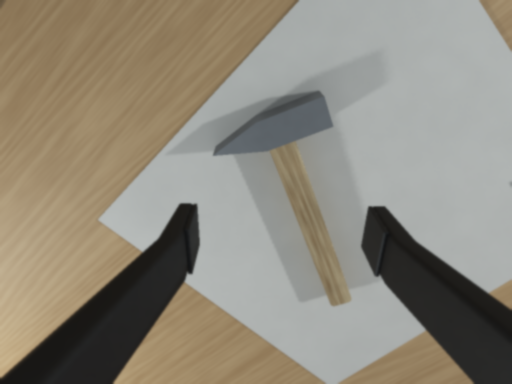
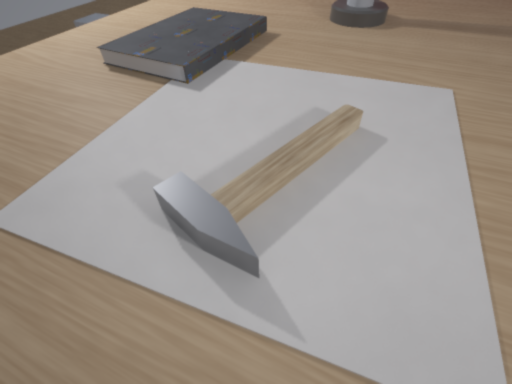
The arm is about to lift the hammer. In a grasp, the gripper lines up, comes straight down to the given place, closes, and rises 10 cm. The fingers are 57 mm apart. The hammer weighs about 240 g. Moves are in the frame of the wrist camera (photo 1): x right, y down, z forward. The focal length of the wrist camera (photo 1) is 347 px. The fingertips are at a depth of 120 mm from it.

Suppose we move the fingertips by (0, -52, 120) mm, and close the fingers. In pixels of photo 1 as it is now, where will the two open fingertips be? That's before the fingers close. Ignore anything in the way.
(227, 132) and (310, 133)

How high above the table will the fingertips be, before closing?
7 mm

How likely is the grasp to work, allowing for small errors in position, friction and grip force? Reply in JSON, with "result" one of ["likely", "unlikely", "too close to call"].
{"result": "unlikely"}

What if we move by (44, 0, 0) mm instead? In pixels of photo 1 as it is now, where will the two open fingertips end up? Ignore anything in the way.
(327, 224) and (492, 226)
